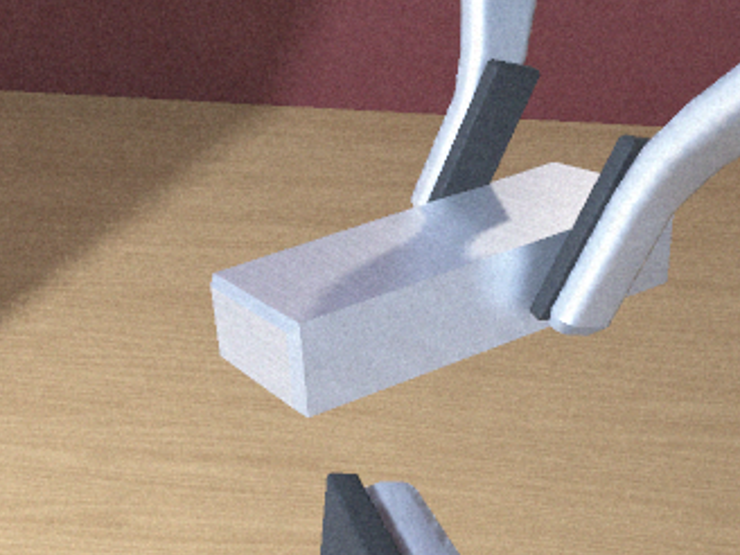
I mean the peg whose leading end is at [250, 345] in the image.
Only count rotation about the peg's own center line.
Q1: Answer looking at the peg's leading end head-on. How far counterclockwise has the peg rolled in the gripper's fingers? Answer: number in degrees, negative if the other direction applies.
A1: 12.3

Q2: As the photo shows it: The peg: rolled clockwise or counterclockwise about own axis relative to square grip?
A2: Counterclockwise

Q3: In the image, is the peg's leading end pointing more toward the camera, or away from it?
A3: Toward

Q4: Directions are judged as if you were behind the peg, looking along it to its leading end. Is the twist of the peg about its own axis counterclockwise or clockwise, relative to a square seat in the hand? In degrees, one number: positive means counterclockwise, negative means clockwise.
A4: -12.3
